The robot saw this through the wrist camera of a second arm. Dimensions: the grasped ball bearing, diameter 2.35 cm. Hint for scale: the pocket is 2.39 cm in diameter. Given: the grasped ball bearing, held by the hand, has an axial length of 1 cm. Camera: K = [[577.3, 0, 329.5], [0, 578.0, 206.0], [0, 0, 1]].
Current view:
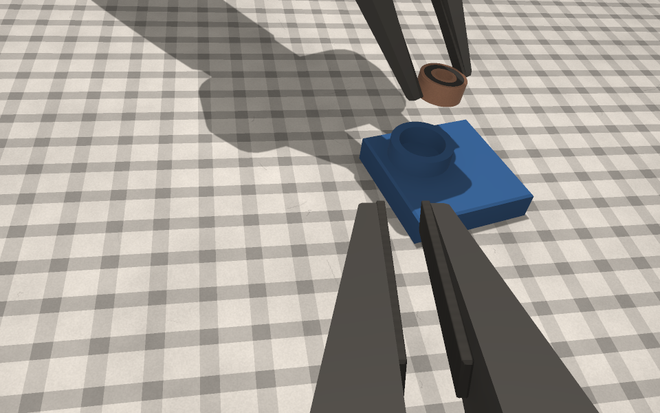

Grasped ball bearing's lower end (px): [437, 93]
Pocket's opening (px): [422, 141]
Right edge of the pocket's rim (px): [445, 147]
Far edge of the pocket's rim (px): [426, 127]
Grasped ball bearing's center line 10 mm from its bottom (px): [443, 75]
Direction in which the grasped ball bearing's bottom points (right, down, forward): [-0.18, 0.73, 0.66]

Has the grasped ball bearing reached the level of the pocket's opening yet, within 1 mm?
No
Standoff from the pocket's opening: 24 mm
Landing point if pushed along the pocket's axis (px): [427, 131]

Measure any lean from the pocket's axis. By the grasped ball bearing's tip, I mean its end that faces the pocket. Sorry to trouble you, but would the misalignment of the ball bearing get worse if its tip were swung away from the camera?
No

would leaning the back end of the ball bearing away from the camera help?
no

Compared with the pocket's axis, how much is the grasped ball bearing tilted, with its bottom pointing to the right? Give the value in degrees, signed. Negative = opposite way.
-3.8

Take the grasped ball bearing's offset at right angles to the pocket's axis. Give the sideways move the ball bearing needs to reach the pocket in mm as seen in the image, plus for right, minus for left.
-1 mm

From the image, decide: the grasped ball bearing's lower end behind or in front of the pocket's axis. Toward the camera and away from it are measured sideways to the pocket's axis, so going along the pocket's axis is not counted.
Behind

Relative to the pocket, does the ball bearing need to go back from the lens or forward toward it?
Forward toward the lens, 9 mm.
